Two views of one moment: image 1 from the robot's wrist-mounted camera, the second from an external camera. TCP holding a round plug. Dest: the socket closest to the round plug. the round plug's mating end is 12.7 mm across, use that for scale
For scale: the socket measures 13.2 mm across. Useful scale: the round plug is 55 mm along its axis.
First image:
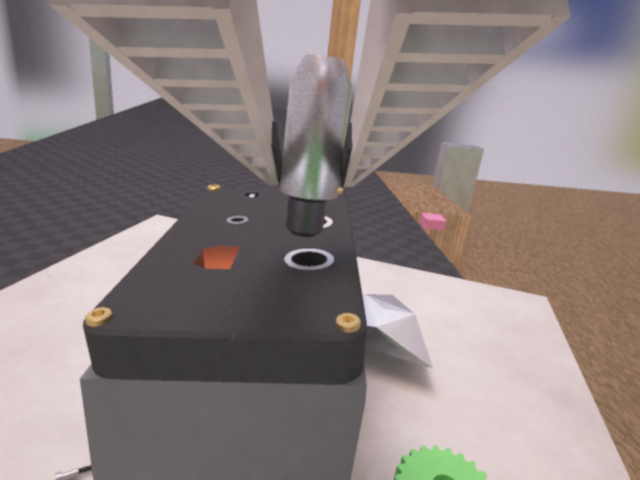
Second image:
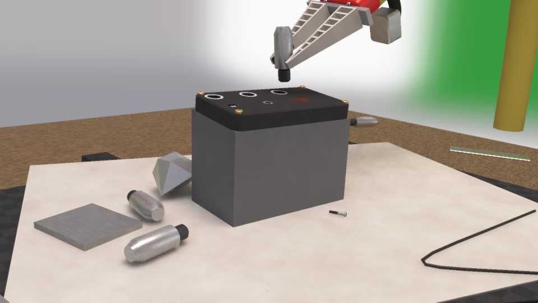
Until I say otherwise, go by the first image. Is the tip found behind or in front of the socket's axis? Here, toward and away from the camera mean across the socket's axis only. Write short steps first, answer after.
The first image: tip at (303, 233), socket at (309, 258)
The second image: tip at (284, 81), socket at (279, 92)
Let g be the gap along the axis, d the offset away from the first image's camera, and s the offset to the right in the first image
s ≈ -1.9 mm
In the first image it looks 8.6 mm out along the axis: 0.91 g + 0.42 d = 8.6
In the second image it looks 4.3 mm across the axis (right is positive): -0.75 d - 0.66 s = 4.3
Solving: g = 11.3 mm, d = -4.1 mm
Answer: In front
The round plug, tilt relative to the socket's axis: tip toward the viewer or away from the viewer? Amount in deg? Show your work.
If it were straight, the round plug would be seen about 68° from end-on
It's seen about 73° from end-on
Its tail end leans 73 - 68 = 5° away from the viewer, so its tip points toward the viewer
Answer: 5° toward
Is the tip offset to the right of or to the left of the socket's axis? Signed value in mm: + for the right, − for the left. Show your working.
Tip at (303, 233), socket at (309, 258)
Gap along the axis ≈ 11.4 mm
Pushed straight in, it lands at (303, 263)
Its miss has a component of 5.5 px to the left
Scale that way ≈ 2.84 px/mm
Offset = 5.5 / 2.84 = 1.9 mm
Answer: -1.9
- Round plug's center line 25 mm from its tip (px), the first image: (312, 159)
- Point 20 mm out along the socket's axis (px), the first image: (309, 205)
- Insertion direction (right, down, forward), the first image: [-0.02, 0.92, 0.38]
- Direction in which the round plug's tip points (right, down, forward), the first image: [-0.12, 0.95, 0.30]
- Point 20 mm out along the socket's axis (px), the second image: (281, 73)
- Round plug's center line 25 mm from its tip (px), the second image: (283, 56)
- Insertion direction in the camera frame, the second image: [-0.10, 0.94, 0.33]
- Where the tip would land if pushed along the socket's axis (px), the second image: (283, 92)
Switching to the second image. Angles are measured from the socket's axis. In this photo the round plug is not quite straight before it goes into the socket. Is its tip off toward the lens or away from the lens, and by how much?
Toward the lens, 2°
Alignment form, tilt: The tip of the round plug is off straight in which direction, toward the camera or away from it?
The tip is off straight by 2° toward the camera.
